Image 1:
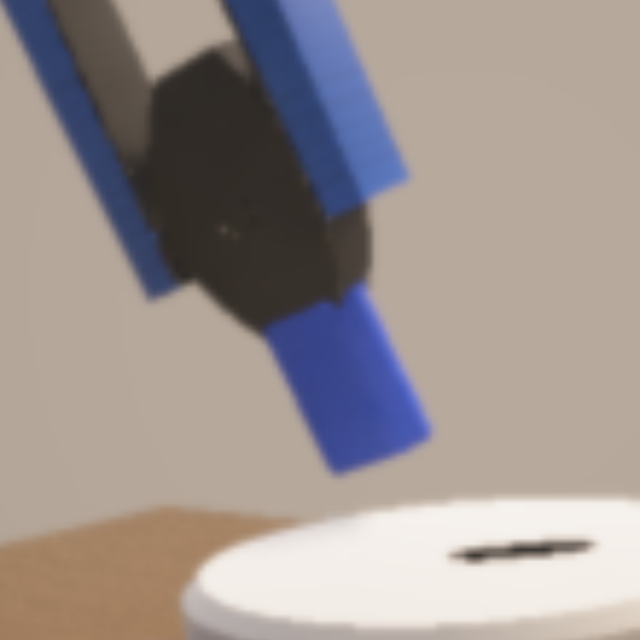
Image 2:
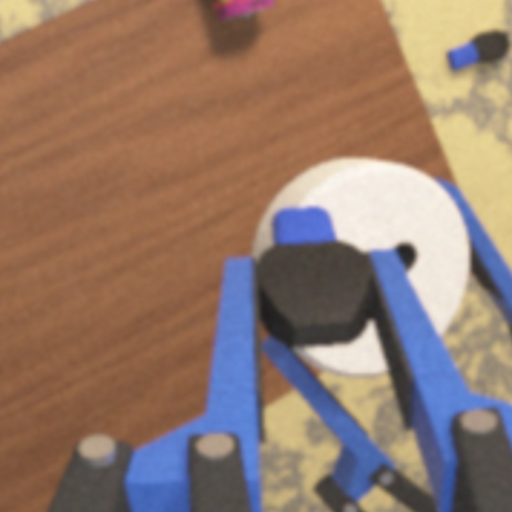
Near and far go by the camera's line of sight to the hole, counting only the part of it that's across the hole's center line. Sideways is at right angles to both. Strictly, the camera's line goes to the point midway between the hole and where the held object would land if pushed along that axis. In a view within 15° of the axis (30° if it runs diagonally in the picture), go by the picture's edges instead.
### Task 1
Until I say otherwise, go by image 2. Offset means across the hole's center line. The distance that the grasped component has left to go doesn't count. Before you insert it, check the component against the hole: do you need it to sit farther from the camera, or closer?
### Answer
Farther
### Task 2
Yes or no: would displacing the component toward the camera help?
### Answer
No
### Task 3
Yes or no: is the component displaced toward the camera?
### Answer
Yes
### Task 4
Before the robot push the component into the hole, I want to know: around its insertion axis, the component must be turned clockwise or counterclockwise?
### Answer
Counterclockwise
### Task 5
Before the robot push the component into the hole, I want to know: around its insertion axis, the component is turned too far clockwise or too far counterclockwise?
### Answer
Too far clockwise
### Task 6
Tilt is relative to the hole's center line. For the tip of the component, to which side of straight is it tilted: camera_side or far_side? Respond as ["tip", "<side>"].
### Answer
["tip", "far_side"]
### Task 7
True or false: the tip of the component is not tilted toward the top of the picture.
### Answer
False
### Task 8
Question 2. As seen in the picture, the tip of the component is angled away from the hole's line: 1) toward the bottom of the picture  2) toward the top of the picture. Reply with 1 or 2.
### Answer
2
